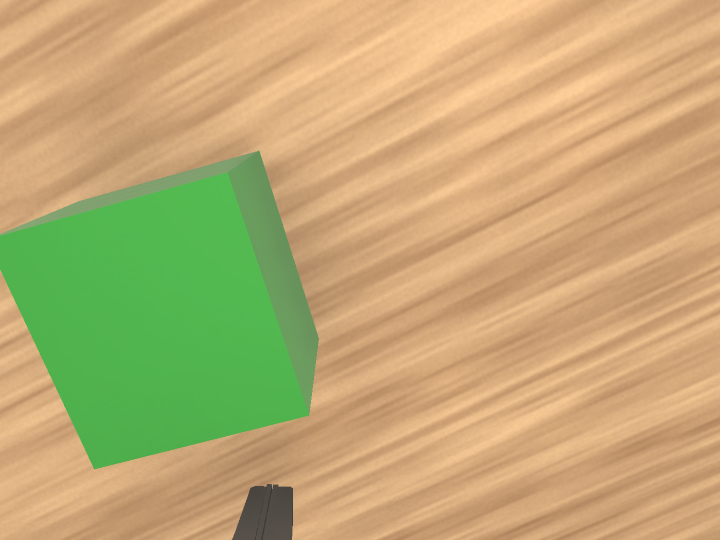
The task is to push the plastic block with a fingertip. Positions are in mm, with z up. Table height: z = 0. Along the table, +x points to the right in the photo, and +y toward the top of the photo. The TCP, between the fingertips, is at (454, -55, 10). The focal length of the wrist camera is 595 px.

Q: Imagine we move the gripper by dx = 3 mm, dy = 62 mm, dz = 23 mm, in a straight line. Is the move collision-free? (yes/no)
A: no

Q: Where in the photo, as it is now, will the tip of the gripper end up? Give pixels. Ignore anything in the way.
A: (254, 226)
